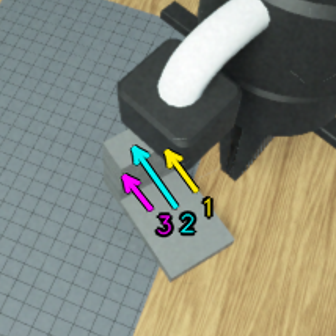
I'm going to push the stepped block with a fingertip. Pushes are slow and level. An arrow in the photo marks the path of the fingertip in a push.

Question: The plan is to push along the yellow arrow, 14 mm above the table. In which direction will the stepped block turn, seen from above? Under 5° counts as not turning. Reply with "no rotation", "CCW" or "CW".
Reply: CCW
